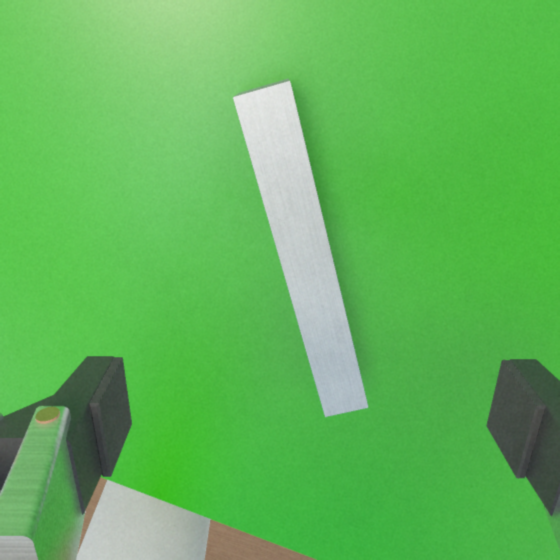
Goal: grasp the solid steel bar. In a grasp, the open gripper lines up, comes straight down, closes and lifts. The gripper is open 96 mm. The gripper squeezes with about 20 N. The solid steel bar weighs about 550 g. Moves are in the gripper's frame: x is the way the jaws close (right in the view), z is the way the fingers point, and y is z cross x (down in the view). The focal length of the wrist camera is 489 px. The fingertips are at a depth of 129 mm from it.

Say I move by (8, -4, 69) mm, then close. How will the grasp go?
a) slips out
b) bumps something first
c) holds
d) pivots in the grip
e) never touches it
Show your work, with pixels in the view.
Open fingertips: (197, 271) and (444, 273)
Their height above the table: 28 mm
Way in: clear.
Between the pads: nothing. They close 3 mm short of it.
Answer: e
